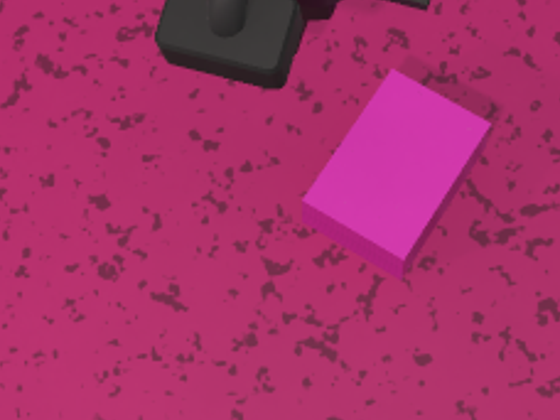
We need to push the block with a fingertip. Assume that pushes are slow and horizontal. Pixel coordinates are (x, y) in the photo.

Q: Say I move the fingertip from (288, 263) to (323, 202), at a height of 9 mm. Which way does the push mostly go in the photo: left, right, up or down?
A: up

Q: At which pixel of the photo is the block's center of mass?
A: (396, 173)

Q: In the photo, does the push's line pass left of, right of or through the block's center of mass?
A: Left of it

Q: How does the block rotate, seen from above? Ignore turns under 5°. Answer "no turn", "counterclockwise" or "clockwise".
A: clockwise
